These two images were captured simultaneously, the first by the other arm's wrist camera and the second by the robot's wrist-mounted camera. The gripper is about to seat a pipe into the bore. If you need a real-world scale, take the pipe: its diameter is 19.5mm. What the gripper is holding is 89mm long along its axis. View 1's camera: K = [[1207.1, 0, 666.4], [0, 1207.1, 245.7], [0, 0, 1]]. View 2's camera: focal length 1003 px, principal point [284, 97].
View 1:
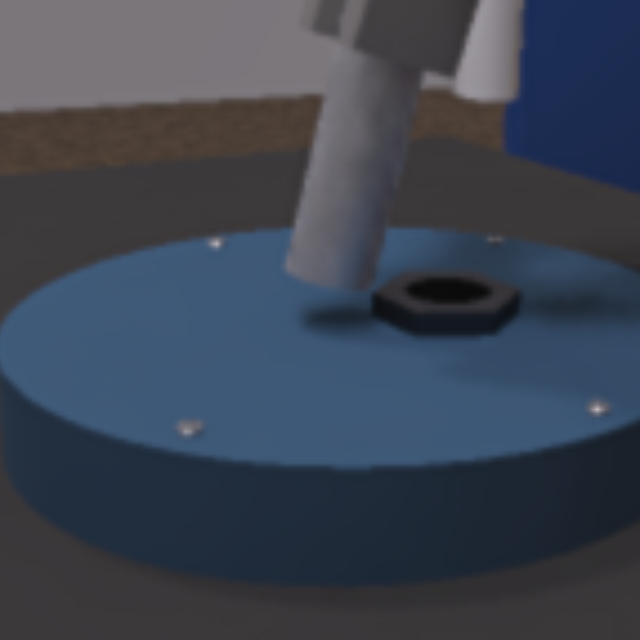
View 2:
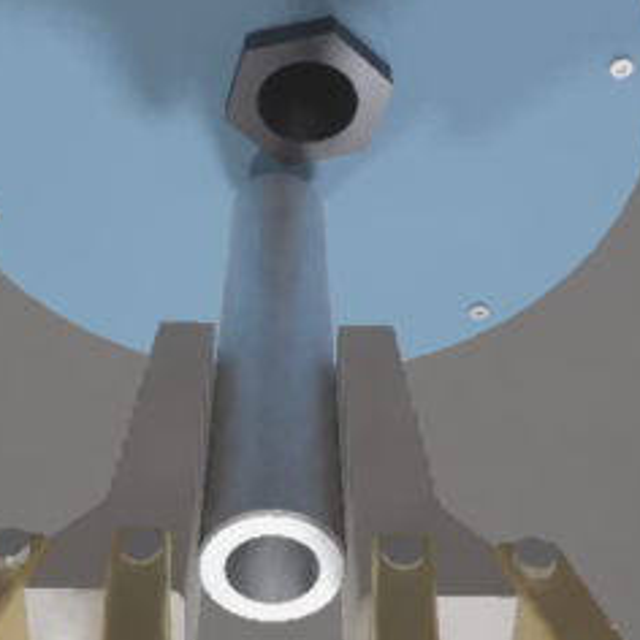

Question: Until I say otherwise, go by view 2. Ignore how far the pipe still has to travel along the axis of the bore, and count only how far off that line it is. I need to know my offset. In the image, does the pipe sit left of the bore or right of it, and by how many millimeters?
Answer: Left of it, 6.0 mm

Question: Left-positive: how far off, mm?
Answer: 6.0 mm

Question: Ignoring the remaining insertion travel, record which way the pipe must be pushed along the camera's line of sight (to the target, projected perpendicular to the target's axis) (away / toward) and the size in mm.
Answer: Toward, 26.0 mm

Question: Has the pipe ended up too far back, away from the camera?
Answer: Yes

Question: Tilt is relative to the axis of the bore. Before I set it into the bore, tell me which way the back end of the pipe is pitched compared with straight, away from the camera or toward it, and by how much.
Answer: Toward the camera by 13°
